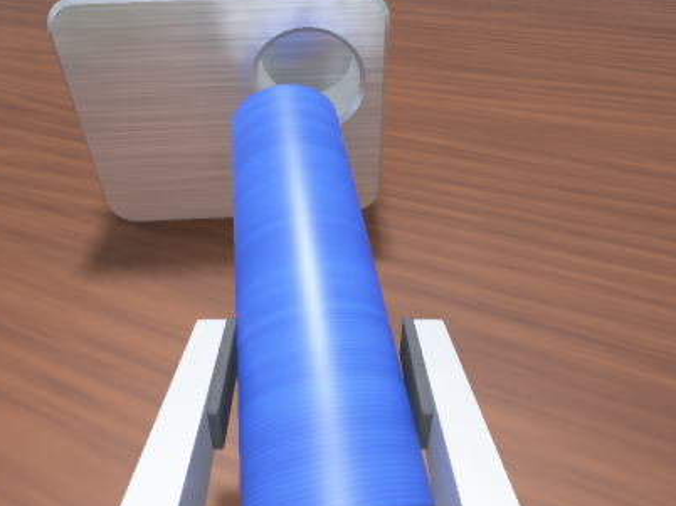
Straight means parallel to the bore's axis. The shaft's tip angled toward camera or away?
toward

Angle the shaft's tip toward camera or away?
away

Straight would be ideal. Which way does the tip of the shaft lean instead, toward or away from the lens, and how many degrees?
Toward the lens, 14°

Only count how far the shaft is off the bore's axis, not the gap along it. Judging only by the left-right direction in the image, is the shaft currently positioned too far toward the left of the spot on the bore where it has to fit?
Yes

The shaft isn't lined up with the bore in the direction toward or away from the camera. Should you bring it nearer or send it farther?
Nearer

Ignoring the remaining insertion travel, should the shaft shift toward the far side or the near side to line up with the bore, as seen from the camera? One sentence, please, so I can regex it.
It should shift toward the near side.

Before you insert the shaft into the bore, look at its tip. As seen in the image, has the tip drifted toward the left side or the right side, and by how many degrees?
The left side, 6 degrees

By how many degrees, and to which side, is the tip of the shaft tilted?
6° to the left

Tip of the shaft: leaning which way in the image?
Left
